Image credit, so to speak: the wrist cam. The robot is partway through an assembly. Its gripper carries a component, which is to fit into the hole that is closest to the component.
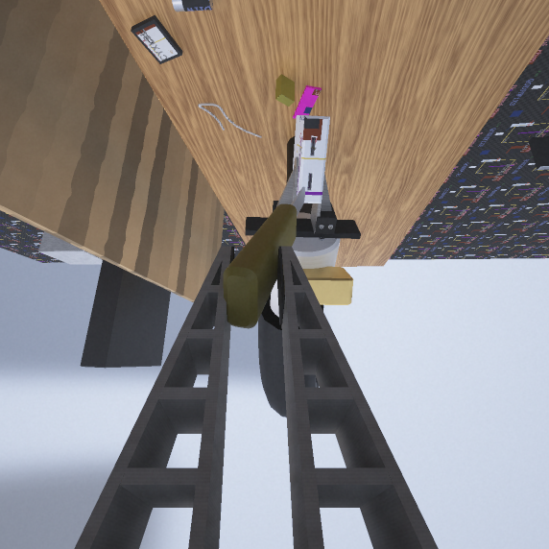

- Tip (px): [304, 192]
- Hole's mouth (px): [310, 181]
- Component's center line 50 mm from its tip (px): [293, 210]
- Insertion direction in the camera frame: [0.00, -0.34, 0.94]
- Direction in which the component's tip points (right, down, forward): [0.26, -0.32, 0.91]
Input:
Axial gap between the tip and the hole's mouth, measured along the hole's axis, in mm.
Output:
Unclear from nearly end-on: about 7 to 35 mm. A look from the side would help.
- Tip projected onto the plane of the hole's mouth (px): [300, 186]
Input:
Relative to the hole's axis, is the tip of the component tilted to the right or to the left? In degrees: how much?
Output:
Right, 15°
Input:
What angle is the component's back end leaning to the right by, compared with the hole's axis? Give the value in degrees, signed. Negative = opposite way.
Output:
-15
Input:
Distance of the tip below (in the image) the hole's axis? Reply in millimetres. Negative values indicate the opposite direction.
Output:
4
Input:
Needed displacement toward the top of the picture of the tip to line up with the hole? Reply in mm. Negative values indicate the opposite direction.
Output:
4
